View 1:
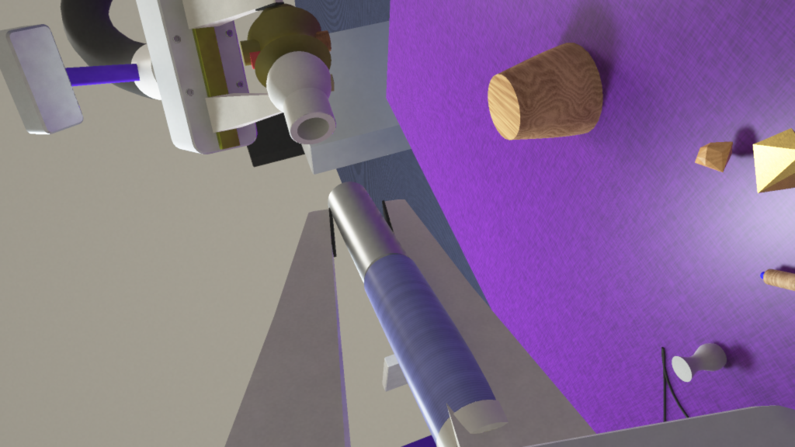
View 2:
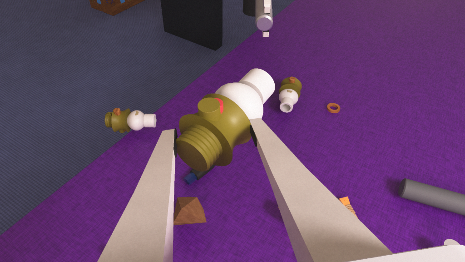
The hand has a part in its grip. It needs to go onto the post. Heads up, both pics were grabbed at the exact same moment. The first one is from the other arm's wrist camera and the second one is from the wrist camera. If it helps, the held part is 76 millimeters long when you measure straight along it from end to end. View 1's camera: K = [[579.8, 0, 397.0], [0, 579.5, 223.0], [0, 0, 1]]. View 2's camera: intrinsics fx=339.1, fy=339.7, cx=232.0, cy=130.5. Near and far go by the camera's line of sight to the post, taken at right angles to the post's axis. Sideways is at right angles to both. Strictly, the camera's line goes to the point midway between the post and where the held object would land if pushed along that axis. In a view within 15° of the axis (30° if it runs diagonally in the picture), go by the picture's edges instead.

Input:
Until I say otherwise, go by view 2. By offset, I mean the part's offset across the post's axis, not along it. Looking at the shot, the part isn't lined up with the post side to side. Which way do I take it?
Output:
Right
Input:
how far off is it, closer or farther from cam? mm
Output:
farther, 1 mm
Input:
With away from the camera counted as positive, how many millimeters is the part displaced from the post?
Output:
1 mm
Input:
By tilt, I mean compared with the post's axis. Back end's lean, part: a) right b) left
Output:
b
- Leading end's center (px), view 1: (313, 129)
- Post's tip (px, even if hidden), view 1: (347, 199)
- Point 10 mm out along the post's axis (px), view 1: (341, 188)
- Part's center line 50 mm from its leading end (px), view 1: (290, 55)
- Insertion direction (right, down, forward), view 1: [0.29, 0.43, -0.85]
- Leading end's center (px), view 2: (261, 82)
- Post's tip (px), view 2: (264, 24)
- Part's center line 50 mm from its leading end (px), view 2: (218, 127)
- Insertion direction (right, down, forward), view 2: [0.05, -0.73, 0.68]
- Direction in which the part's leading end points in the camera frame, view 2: [0.56, -0.62, 0.56]
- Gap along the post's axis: 75 mm
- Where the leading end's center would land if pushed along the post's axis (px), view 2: (260, 25)
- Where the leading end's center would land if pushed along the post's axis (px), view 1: (349, 191)
